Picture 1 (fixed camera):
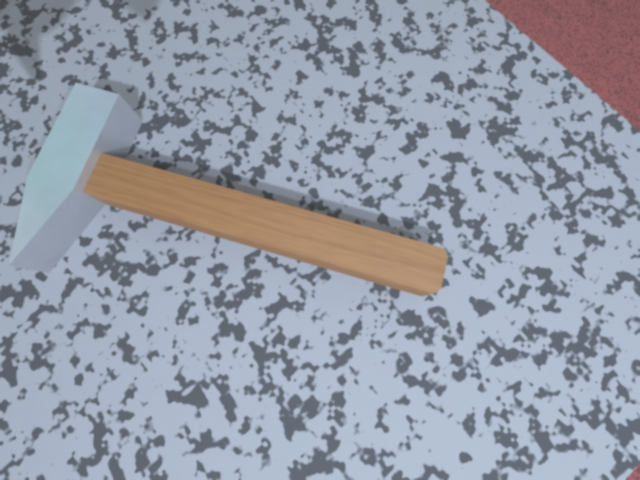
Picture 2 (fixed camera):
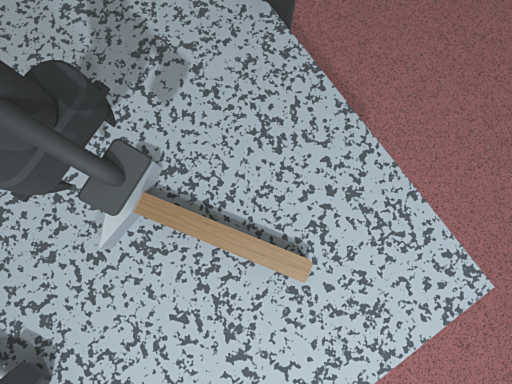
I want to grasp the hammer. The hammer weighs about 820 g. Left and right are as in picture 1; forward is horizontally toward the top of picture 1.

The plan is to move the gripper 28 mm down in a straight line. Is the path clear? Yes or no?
Yes
